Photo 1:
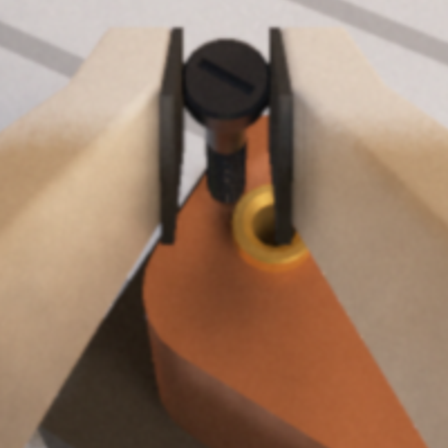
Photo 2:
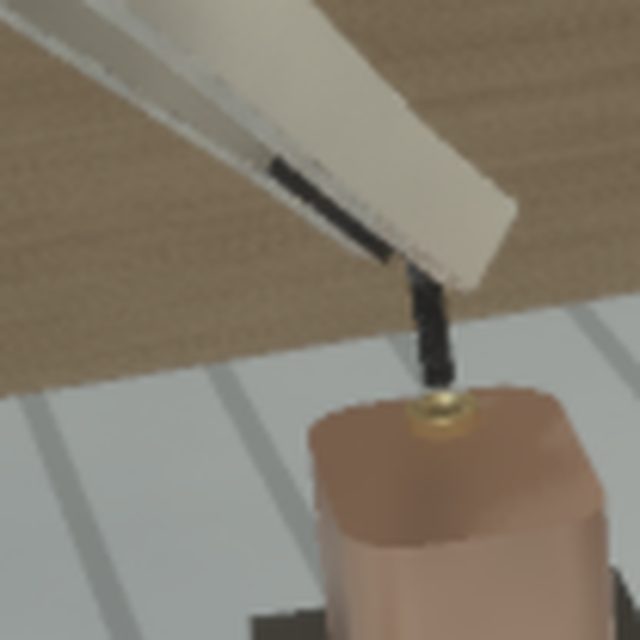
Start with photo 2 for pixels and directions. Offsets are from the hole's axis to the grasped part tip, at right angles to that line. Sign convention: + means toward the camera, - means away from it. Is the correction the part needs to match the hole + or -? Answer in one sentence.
The correction is +.
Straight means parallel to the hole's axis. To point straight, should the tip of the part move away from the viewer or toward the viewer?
toward
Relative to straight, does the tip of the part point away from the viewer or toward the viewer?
away
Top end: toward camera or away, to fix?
away
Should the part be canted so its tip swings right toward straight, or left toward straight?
Left
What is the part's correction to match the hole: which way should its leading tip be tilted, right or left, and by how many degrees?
Left, 3 degrees
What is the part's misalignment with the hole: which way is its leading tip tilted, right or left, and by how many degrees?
Right, 3 degrees
